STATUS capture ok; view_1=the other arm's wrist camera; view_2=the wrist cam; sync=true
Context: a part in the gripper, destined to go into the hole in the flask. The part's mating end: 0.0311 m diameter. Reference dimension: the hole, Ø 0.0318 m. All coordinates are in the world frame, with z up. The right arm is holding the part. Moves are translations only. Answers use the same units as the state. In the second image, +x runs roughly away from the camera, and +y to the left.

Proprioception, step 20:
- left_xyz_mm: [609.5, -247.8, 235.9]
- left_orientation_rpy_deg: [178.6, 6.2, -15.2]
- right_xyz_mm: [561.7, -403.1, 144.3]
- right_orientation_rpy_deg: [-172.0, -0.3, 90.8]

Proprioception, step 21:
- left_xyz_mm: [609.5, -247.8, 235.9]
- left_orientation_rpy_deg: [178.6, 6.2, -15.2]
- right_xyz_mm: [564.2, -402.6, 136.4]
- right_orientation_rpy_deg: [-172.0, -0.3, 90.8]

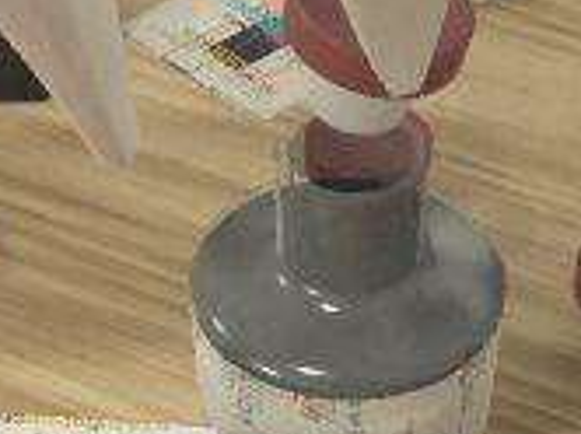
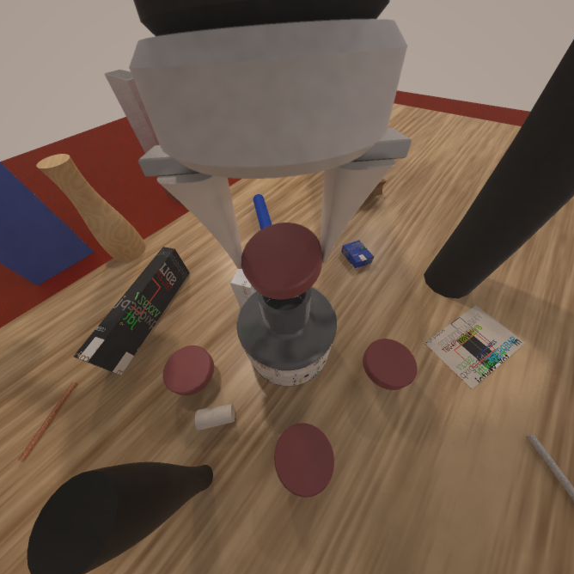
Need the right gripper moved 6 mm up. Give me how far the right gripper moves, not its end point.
[0.0, 0.0, 6.0]
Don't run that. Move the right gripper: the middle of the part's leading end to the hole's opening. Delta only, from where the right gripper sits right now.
[1.6, 4.0, -12.9]
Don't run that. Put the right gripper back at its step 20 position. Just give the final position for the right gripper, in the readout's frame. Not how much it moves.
[561.7, -403.1, 144.3]
